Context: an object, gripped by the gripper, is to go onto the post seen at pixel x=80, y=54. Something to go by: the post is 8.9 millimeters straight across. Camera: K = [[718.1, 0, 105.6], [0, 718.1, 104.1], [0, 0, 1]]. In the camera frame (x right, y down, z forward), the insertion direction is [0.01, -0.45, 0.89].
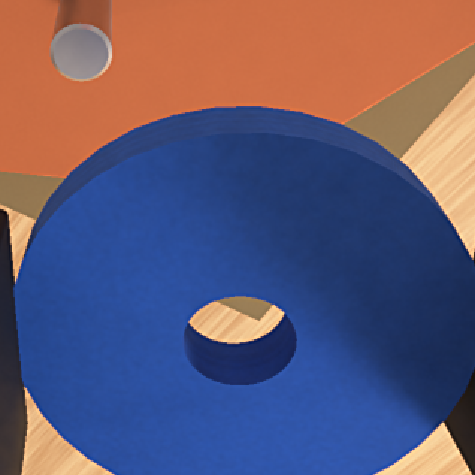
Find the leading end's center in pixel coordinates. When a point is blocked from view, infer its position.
(233, 301)
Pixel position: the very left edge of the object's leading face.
(23, 304)
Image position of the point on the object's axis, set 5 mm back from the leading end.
(239, 340)
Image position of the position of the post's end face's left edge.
(53, 56)
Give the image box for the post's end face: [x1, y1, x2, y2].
[53, 29, 107, 79]
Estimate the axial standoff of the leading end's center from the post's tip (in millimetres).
44 mm
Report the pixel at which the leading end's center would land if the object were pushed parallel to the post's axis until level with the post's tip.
(187, 88)
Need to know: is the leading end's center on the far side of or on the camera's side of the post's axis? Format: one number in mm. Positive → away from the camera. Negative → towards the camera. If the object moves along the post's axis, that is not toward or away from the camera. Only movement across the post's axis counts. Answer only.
6
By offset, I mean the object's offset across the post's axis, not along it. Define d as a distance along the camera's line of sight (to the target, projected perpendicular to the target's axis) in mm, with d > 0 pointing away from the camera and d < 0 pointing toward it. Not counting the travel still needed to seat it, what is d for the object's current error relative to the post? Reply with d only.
6
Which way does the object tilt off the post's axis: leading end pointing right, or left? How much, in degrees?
right, 3°
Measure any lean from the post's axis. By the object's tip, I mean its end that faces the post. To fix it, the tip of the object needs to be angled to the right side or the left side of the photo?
It needs to be angled to the left side.
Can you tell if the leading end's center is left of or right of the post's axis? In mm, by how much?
right, 15 mm
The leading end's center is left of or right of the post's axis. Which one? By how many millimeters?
right, 15 mm
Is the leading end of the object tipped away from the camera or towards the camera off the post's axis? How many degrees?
away, 4°
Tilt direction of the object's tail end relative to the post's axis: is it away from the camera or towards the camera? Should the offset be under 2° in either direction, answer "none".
towards
